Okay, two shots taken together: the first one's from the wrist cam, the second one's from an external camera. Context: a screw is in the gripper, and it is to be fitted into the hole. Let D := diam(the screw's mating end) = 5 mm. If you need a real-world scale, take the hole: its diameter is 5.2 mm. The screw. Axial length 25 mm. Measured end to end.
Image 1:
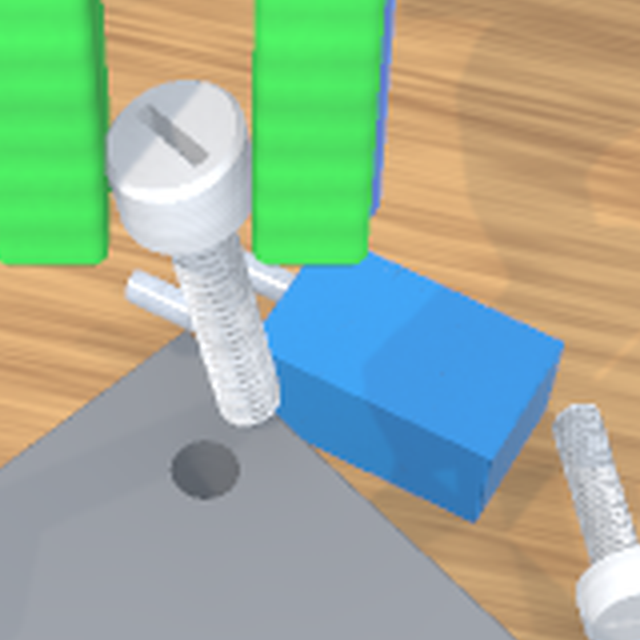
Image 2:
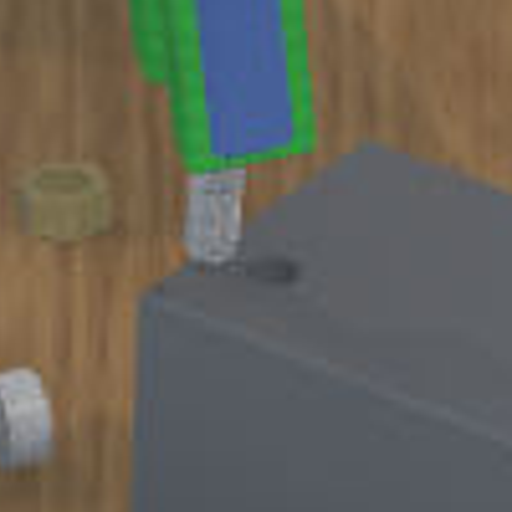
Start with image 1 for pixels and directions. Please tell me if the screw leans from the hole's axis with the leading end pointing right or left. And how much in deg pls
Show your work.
Leading end at (250, 400)
20 mm back along its center line: (188, 191)
If it were straight, that would be at (251, 184)
The difference has a component of 63.3 px left
At about 15.15 px/mm, that's 63.3 / 15.15 = 4.2 mm
Its tail end leans asin(4.2 / 20) = 12° that way, so its leading end points right
=> right, 12°
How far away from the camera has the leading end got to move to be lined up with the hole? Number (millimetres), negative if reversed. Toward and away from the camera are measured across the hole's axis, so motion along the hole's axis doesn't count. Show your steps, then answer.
Image 1: leading end at (250, 400), hole at (205, 469)
Image 2: leading end at (209, 246), hole at (272, 271)
Let g be the gap along the axis, d the offset away from image 1's camera, and s the offset to the right in image 1
s ≈ 3.5 mm
In image 1 it looks 4.8 mm out along the axis: 0.62 g + 0.78 d - 0.01 s = 4.8
In image 2 it looks 2.0 mm out along the axis: 0.87 g - 0.13 d + 0.48 s = 2.0
Solving: g = 1.2 mm, d = 5.3 mm
=> -5.3
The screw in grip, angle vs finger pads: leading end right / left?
right
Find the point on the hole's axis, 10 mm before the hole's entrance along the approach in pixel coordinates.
(202, 374)
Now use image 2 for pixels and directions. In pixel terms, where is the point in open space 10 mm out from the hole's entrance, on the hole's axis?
(276, 176)
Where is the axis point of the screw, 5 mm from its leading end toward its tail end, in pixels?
(214, 206)
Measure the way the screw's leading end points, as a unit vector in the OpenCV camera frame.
[-0.08, 0.86, 0.51]
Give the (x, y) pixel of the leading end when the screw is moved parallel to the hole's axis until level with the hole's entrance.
(209, 257)
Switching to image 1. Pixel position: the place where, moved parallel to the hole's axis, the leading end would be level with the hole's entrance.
(250, 410)
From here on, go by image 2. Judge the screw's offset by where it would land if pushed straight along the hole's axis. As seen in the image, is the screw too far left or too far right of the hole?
Too far left
